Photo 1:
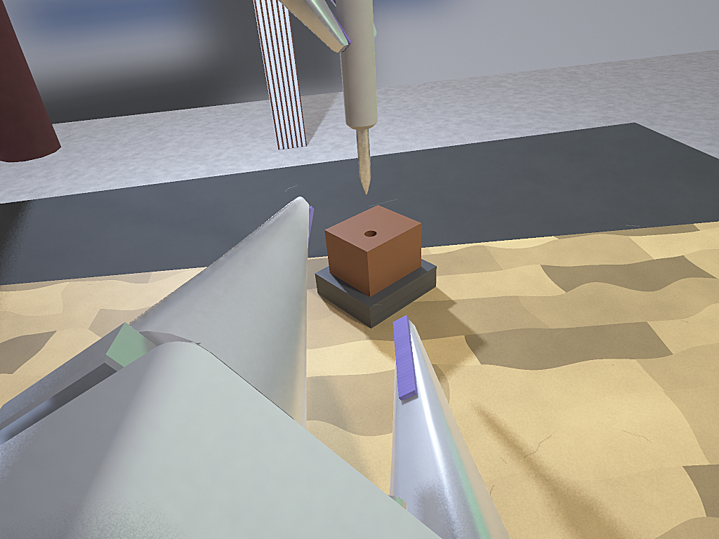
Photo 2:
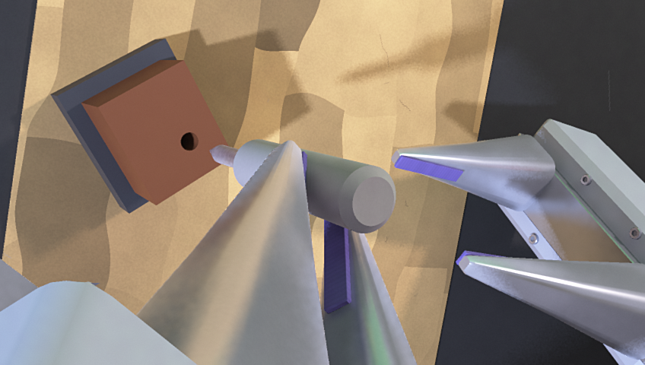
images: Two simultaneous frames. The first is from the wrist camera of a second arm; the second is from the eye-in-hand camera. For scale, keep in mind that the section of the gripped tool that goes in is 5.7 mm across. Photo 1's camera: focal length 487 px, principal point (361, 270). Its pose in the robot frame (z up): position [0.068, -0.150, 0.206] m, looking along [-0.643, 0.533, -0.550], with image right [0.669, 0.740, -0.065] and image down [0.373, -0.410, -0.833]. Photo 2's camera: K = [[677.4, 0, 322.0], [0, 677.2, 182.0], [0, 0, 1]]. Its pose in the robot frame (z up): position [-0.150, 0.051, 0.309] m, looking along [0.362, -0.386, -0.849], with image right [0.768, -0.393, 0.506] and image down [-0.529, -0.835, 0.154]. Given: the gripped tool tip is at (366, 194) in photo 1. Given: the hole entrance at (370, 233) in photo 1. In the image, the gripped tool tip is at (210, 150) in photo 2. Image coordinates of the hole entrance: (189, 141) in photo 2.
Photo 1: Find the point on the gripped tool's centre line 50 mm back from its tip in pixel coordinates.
(359, 84)
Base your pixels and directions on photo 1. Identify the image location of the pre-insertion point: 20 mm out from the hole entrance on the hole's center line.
(368, 197)
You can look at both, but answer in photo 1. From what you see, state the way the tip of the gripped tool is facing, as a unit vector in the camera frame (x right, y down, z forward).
[0.06, 0.83, 0.55]
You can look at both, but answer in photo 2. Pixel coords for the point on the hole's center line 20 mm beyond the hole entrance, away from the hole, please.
(211, 148)
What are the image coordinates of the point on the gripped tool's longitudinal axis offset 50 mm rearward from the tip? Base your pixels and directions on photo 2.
(283, 173)
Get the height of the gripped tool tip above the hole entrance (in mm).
21 mm
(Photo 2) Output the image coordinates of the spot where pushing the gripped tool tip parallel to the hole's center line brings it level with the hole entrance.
(187, 143)
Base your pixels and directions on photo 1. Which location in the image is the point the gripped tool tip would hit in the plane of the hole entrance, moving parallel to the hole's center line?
(368, 233)
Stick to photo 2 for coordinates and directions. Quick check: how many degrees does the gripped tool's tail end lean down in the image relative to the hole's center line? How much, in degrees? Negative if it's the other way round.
0
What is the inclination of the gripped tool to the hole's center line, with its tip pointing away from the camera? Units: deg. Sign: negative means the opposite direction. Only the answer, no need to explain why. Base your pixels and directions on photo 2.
0
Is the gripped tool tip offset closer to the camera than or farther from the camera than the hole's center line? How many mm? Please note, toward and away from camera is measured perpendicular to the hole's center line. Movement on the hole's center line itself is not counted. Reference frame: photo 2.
0 mm
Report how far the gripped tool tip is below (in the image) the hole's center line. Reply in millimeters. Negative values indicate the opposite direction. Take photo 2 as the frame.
1
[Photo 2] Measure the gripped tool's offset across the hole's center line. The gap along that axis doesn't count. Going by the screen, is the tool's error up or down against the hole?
The error is down on the screen.
